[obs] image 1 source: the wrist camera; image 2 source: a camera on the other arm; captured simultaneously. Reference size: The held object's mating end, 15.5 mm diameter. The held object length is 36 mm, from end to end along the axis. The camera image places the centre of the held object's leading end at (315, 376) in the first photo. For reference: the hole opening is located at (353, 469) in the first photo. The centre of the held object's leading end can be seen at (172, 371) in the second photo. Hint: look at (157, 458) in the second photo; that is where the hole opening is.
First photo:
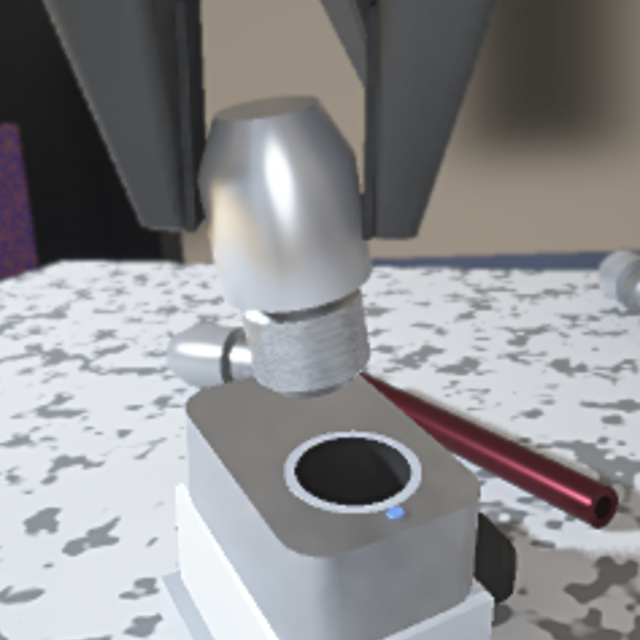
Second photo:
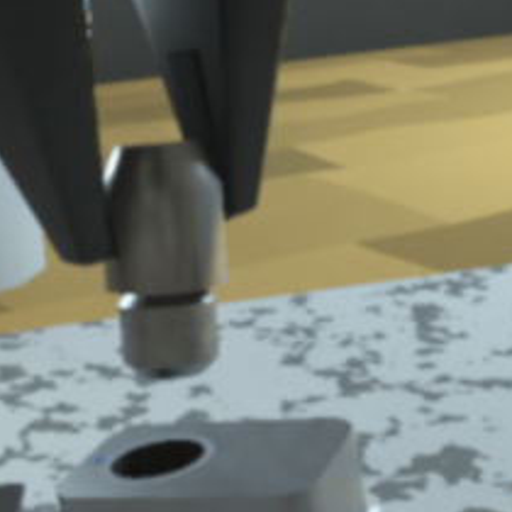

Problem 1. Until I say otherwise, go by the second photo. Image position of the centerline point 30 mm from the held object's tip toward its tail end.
(158, 182)

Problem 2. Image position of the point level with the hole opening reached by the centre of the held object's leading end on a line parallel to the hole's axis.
(188, 448)

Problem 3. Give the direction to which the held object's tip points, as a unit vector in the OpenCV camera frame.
[0.07, 0.98, 0.20]

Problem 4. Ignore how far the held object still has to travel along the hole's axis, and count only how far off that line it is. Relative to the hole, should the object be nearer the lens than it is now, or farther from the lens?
Nearer

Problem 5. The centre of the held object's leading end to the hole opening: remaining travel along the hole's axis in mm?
13.3 mm

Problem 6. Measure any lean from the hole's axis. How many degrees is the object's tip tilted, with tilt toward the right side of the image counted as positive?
-8°

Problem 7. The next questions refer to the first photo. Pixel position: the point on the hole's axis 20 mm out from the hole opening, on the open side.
(356, 337)

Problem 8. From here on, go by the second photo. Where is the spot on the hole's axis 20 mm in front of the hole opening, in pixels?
(131, 342)

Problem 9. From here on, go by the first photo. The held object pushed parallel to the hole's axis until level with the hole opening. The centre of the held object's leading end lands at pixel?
(314, 462)

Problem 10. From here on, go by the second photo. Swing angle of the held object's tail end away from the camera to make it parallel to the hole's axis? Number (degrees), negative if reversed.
-5

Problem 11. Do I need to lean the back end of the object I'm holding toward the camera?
Yes.

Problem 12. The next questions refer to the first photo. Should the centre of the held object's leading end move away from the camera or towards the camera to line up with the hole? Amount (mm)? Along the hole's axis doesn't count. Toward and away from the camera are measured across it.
Towards, 1.6 mm

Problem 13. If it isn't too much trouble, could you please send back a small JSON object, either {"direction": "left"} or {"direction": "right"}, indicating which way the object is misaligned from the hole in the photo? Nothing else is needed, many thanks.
{"direction": "left"}

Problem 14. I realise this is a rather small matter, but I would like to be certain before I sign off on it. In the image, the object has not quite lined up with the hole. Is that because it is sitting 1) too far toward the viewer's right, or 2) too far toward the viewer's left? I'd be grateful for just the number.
2
